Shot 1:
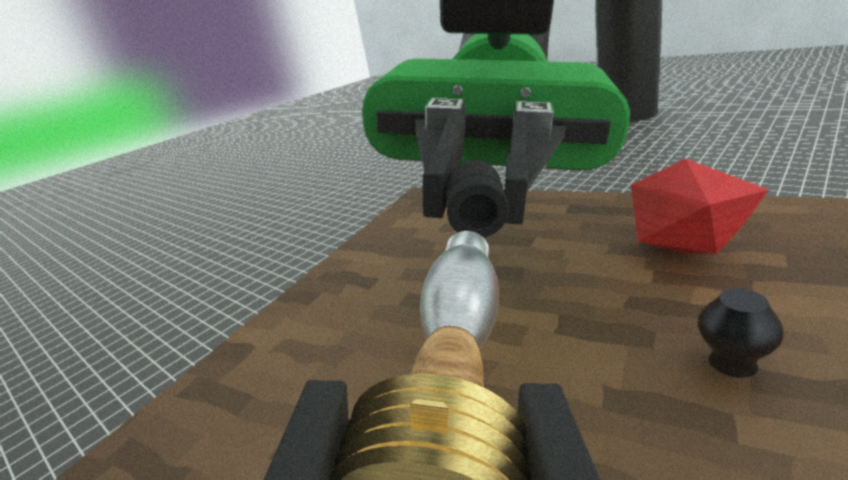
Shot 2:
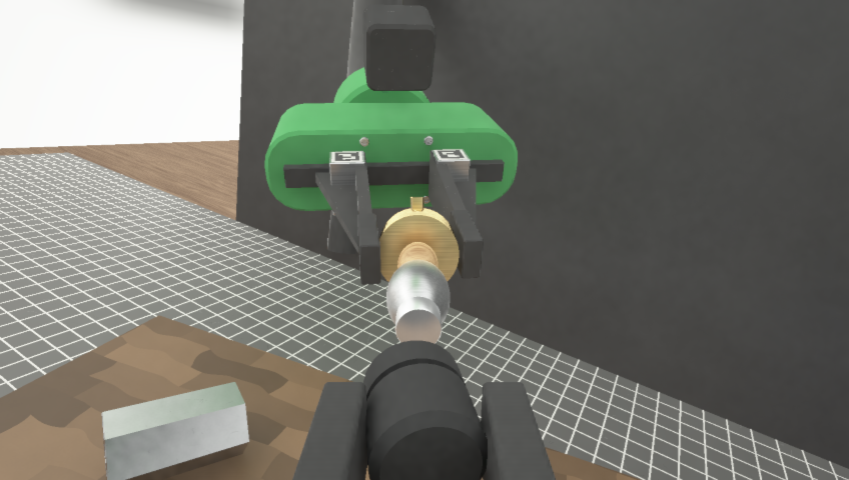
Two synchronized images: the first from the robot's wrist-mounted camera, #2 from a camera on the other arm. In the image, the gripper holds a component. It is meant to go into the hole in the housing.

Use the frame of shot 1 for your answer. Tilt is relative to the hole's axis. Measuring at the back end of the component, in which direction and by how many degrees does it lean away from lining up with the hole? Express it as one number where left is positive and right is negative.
+8°
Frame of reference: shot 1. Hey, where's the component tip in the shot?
[467, 248]
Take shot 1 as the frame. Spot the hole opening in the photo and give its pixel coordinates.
[477, 212]
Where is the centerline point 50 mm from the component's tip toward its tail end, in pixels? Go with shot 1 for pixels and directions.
[446, 382]
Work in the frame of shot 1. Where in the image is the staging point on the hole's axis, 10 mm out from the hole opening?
[480, 226]
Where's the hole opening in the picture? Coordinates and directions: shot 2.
[412, 382]
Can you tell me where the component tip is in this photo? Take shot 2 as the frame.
[418, 329]
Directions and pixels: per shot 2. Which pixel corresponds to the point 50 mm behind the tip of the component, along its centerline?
[417, 265]
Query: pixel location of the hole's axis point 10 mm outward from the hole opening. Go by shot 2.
[406, 356]
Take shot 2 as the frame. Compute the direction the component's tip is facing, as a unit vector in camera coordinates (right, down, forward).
[0.02, 0.28, -0.96]
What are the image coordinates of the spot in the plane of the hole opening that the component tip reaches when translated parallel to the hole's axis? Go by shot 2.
[434, 381]
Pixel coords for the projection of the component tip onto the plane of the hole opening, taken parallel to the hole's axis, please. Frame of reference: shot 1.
[463, 213]
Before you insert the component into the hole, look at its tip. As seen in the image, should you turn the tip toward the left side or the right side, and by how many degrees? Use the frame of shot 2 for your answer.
The right side, 7 degrees
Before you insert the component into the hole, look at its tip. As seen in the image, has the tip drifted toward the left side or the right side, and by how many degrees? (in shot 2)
The left side, 7 degrees
